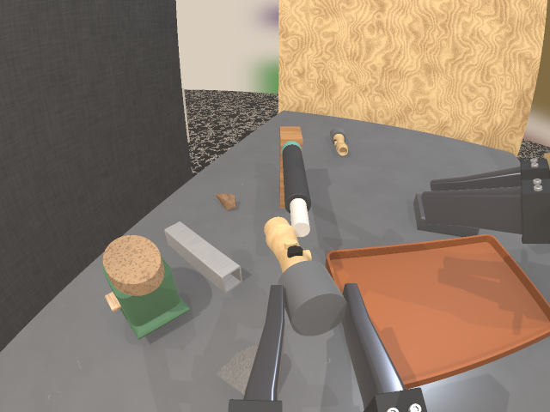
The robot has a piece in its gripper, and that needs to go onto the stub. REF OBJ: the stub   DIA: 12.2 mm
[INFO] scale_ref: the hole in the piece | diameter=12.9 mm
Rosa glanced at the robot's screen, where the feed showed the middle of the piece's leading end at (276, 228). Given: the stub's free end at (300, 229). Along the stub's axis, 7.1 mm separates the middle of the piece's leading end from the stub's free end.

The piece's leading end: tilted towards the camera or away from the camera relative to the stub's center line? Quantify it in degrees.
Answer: Away, 6°

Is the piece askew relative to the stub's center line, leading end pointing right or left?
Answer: Left

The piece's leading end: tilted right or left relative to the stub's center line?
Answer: Left

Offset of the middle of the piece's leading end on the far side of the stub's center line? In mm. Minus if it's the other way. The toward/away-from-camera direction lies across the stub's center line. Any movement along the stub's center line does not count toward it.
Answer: -8.1

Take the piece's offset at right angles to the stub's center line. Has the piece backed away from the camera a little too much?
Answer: No

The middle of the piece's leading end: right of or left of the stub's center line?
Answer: Left

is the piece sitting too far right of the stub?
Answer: no
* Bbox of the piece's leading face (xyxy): [263, 216, 288, 239]
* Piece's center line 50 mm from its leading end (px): (300, 276)
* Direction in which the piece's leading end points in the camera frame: [-0.24, -0.43, 0.87]
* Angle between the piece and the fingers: 15°
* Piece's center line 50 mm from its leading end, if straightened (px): (276, 287)
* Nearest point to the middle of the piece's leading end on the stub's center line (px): (301, 236)
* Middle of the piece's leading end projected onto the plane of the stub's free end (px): (276, 221)
